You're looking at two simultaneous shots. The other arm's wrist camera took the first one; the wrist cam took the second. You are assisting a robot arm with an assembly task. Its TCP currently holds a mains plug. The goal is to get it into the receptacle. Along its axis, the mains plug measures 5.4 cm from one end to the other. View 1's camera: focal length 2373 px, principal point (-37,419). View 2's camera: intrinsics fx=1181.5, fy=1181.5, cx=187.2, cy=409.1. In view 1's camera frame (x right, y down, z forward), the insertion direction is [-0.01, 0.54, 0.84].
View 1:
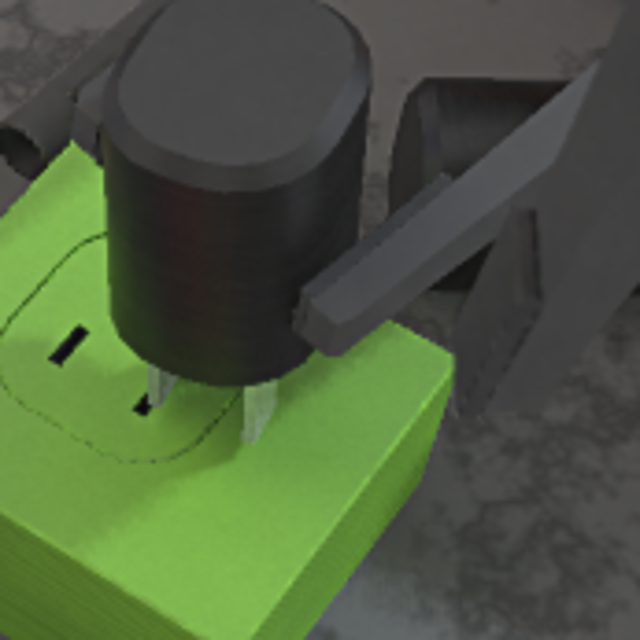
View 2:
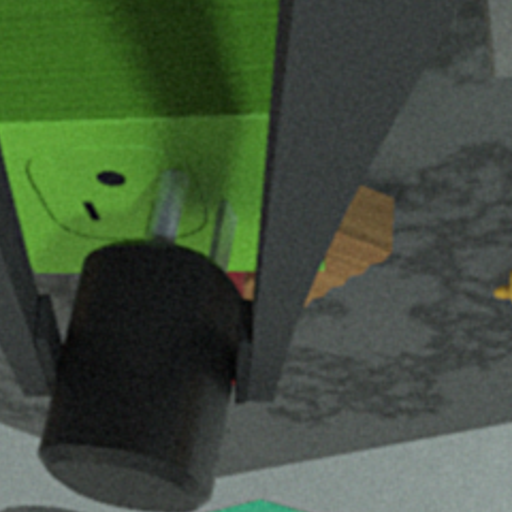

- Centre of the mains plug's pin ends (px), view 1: (229,377)
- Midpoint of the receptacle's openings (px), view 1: (134,343)
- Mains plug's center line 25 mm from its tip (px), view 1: (232,248)
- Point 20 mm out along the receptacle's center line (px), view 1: (146,247)
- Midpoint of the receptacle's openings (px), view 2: (119,196)
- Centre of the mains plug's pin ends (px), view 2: (186,192)
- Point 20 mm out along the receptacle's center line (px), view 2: (106,297)
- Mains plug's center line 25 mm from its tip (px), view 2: (158,323)
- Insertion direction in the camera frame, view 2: [0.08, -0.94, 0.34]
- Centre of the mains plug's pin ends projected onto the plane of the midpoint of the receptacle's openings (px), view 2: (186,188)
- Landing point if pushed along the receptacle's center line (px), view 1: (228,381)
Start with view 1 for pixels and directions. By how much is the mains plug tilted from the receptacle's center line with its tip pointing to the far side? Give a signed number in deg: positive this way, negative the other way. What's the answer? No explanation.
-2
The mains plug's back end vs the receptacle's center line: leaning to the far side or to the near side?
Far side
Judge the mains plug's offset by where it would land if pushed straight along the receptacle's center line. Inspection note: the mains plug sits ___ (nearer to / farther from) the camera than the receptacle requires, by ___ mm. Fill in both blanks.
Nearer to, 4 mm
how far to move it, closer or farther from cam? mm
farther, 4 mm
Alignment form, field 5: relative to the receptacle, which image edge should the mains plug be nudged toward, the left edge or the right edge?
Left edge
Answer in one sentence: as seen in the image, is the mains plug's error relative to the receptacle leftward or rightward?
Its error is rightward.
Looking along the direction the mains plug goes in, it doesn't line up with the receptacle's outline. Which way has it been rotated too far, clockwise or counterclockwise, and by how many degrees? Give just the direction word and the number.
counterclockwise 8
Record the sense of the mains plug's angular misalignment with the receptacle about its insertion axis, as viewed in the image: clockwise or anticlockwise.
anticlockwise
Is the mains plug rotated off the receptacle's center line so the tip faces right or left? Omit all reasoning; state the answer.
Right
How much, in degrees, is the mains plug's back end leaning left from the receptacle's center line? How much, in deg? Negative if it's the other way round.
6
